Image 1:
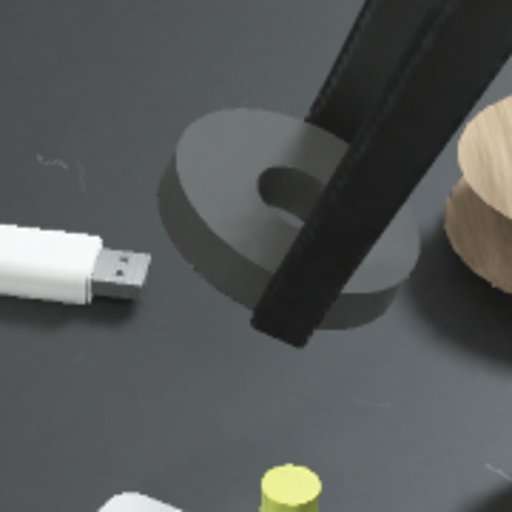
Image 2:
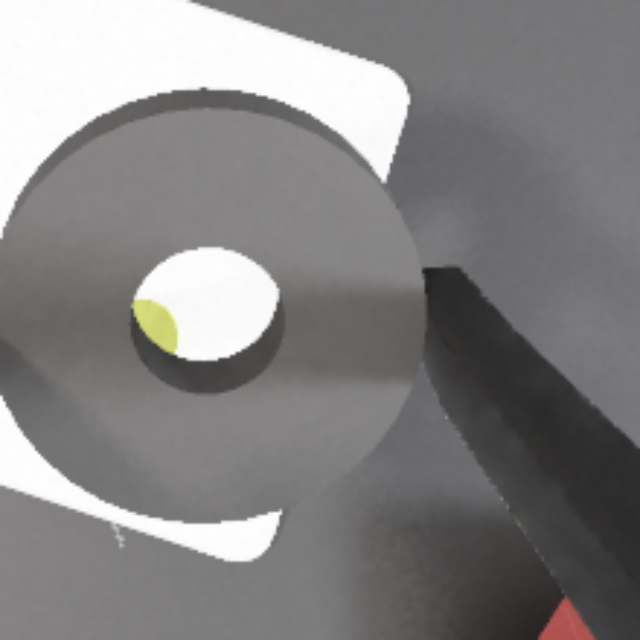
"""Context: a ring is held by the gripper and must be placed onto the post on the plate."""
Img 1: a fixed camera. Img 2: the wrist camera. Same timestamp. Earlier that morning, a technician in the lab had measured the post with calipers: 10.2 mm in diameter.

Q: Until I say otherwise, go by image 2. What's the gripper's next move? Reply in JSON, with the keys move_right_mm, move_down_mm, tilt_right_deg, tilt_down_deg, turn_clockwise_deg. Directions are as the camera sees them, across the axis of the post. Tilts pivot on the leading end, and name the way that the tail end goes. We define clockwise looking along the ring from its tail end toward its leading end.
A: {"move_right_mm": -7.8, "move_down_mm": 5.9, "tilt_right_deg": -1, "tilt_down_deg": -21, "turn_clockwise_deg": 0}
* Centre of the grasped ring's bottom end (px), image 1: (278, 236)
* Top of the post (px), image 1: (291, 484)
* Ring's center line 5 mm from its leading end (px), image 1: (290, 214)
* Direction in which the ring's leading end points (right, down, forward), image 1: [-0.39, 0.64, 0.66]
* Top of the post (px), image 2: (139, 338)
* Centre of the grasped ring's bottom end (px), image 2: (204, 291)
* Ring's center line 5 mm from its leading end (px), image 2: (206, 308)
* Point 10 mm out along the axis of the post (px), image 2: (137, 340)
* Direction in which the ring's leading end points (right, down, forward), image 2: [-0.05, -0.22, 0.97]
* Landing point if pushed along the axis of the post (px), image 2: (198, 293)
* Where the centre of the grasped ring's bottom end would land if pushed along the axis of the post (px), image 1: (266, 451)
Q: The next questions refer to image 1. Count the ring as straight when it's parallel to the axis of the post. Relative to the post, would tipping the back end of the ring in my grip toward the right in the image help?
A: No
